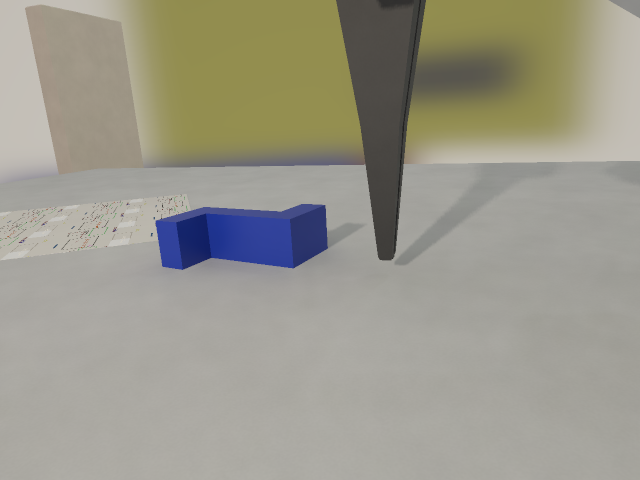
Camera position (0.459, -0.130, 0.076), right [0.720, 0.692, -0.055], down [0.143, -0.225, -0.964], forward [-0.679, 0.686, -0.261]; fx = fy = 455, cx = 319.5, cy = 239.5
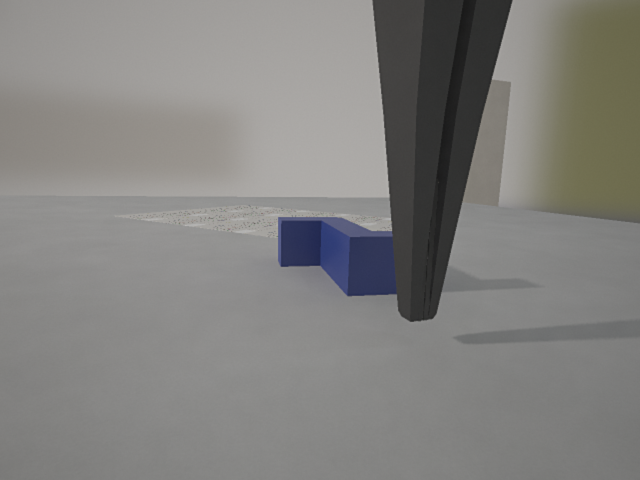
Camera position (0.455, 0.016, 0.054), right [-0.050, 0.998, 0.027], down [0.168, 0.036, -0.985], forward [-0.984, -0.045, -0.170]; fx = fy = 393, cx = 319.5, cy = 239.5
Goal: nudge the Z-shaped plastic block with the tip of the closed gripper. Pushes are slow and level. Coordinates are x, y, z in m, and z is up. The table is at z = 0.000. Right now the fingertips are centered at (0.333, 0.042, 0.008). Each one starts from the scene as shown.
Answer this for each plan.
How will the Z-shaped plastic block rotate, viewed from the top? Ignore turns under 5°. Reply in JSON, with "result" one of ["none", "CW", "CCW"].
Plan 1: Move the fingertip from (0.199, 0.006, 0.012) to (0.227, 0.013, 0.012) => {"result": "none"}
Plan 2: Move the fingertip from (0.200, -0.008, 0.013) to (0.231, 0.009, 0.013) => {"result": "none"}
